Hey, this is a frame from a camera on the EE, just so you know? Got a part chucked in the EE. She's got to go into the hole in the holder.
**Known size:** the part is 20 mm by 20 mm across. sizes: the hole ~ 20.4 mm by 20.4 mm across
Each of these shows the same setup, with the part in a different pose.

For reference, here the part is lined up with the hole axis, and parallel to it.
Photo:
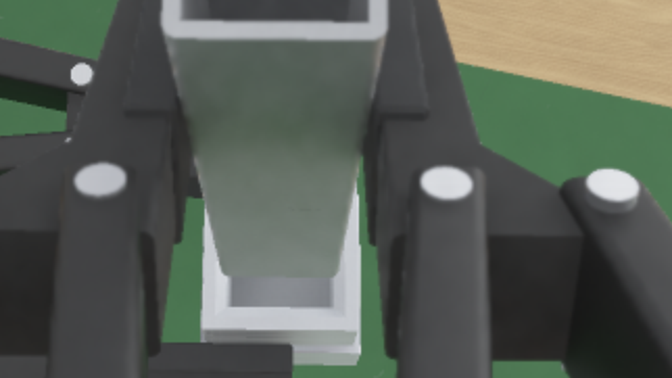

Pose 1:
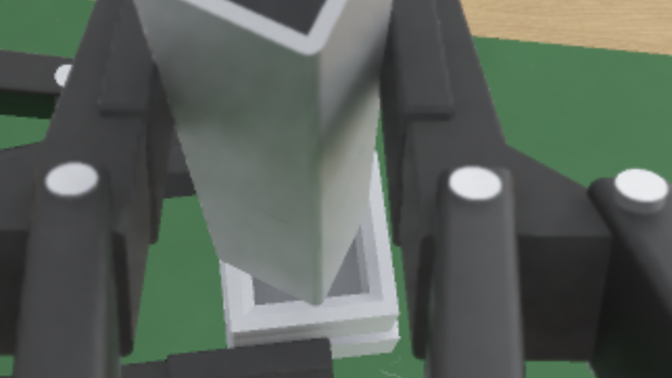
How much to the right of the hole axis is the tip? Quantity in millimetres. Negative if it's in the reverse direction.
-2

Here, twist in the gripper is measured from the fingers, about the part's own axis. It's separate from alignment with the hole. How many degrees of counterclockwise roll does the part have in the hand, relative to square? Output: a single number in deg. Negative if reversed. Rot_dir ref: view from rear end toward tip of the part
-26

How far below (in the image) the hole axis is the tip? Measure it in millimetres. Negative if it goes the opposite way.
0

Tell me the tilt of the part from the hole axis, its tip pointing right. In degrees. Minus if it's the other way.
2
